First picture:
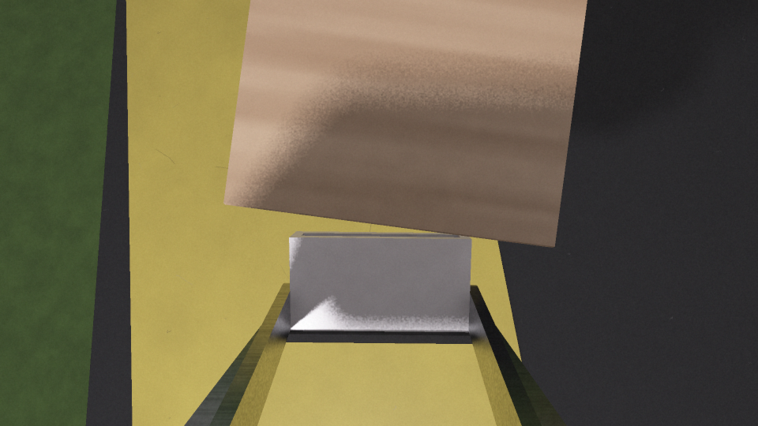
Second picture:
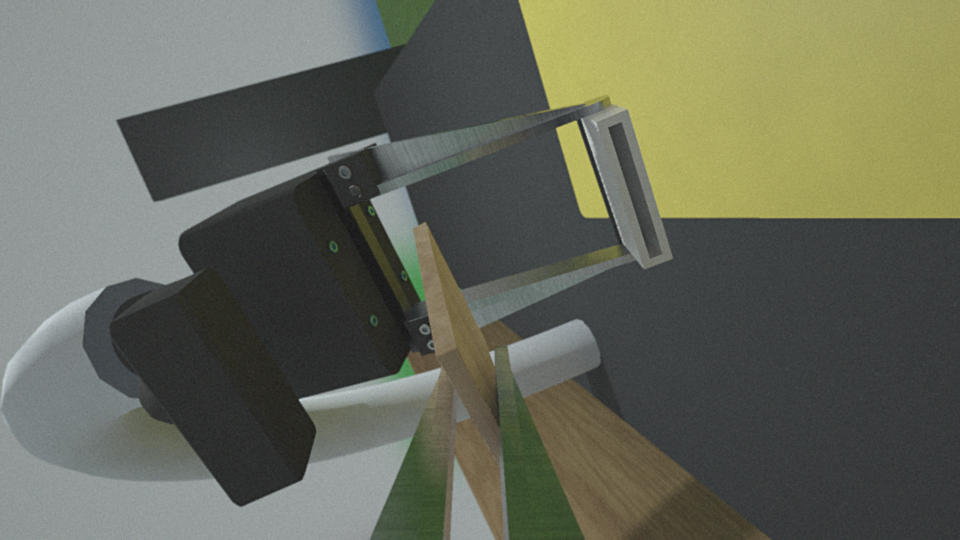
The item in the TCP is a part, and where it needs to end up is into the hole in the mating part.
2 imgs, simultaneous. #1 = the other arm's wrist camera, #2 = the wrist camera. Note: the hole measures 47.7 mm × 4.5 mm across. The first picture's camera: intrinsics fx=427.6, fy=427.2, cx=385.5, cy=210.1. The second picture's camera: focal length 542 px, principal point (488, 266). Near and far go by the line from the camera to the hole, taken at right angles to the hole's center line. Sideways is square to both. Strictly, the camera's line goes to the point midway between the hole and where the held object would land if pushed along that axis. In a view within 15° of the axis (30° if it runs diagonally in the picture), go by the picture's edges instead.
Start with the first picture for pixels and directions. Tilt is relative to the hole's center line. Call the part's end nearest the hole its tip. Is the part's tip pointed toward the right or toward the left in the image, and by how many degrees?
Toward the left, 7°

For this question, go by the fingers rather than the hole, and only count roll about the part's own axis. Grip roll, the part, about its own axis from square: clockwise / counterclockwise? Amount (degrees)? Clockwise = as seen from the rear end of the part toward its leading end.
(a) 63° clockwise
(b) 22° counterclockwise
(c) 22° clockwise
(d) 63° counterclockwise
b

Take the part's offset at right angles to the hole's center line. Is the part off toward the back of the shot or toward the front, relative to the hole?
Toward the front

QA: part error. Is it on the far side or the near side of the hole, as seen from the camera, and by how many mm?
Near side, 66 mm

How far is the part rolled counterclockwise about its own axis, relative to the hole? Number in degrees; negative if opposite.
1

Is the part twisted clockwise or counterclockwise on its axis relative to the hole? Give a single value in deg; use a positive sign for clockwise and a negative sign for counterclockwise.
-1

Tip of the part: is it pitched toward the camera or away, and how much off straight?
Toward, 7°

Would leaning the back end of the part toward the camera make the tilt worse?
No
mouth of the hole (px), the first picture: (380, 235)
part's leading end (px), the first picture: (389, 225)
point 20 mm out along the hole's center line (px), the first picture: (381, 169)
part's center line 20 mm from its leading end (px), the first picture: (407, 90)
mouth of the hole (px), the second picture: (636, 193)
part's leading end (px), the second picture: (451, 287)
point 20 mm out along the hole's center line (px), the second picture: (655, 209)
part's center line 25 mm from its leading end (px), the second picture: (462, 327)
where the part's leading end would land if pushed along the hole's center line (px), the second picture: (452, 271)
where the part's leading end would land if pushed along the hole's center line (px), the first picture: (388, 314)
